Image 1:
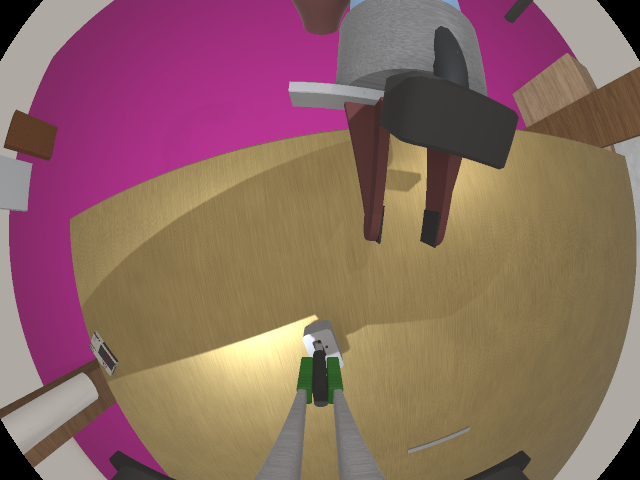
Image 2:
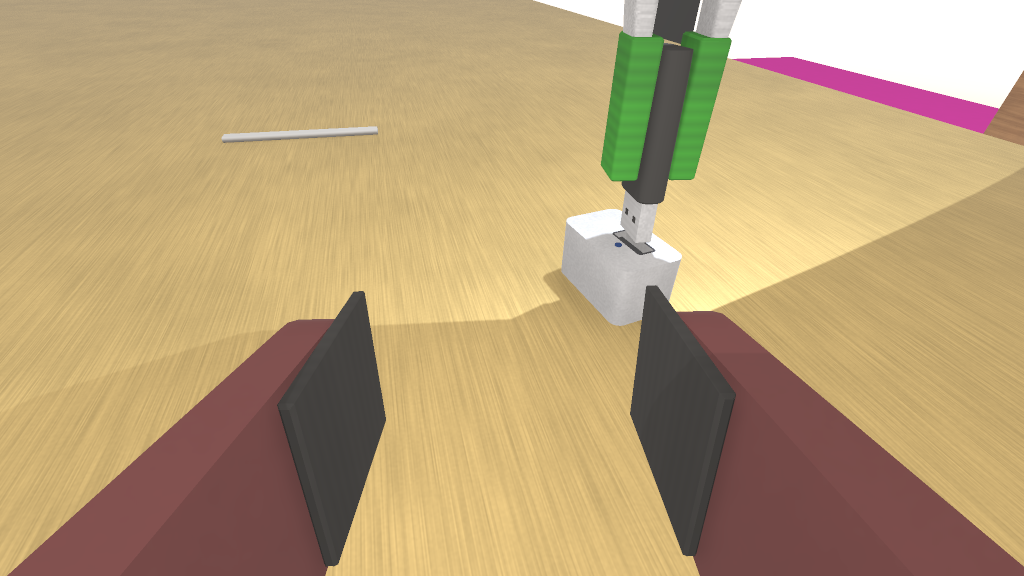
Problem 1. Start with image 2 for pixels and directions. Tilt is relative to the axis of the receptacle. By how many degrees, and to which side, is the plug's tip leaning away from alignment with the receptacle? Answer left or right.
2 degrees, right
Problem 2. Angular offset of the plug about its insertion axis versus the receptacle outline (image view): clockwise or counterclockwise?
clockwise
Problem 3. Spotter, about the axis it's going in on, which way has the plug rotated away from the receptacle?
Clockwise
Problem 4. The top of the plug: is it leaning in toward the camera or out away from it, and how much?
Out away from the camera, 2 degrees
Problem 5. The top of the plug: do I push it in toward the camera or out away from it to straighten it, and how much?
In toward the camera, 2 degrees
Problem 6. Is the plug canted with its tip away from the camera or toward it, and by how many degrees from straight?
Tip toward the camera, 2°
